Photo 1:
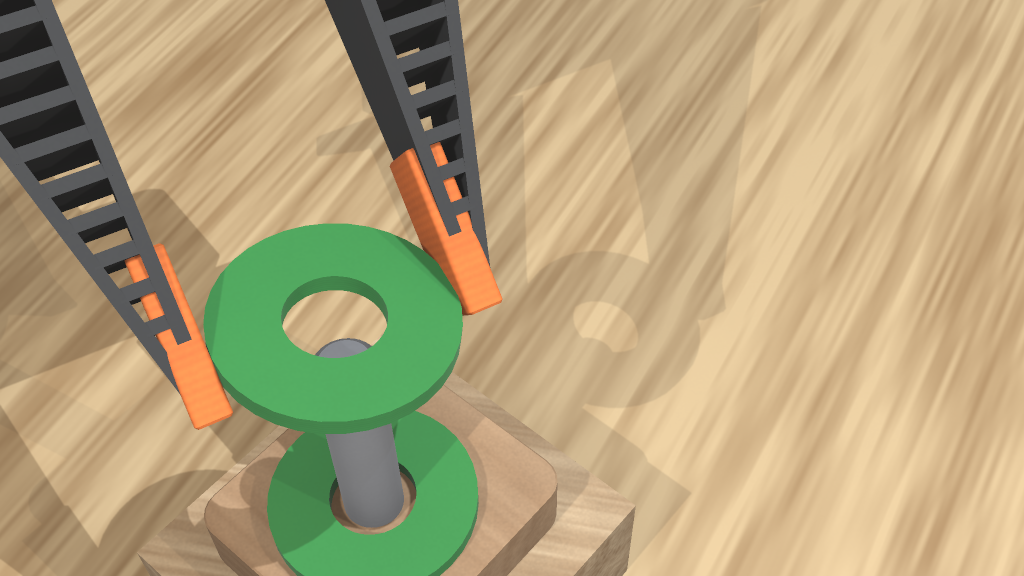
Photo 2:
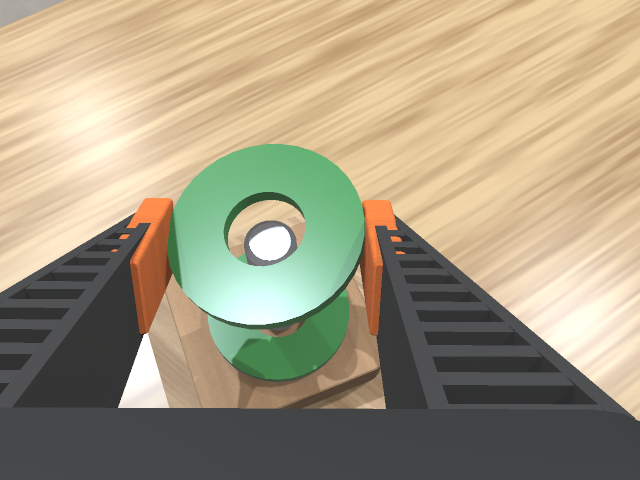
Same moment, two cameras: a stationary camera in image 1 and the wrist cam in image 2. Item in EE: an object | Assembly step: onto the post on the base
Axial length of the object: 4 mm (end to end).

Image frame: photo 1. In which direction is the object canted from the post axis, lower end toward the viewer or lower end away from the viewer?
Toward
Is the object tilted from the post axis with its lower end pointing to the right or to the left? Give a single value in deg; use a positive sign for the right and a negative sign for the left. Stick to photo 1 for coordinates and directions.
-7
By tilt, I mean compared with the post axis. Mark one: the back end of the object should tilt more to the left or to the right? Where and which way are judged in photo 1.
left
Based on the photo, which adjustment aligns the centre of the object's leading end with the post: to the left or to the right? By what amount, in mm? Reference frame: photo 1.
0.4 mm right
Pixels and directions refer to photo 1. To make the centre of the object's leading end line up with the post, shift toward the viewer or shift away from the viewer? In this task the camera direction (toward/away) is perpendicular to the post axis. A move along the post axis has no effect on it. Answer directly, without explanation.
Toward
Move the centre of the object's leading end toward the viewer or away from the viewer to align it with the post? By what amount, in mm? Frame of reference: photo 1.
2.1 mm toward
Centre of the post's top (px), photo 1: (344, 362)
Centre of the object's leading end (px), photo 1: (335, 329)
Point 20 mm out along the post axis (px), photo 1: (330, 298)
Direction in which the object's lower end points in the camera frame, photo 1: [-0.10, 0.65, 0.75]
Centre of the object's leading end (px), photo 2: (267, 235)
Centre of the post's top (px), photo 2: (270, 241)
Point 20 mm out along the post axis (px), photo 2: (265, 202)
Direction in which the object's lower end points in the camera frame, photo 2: [0.11, 0.43, 0.90]
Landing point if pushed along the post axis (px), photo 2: (269, 249)
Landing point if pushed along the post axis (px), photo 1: (340, 354)
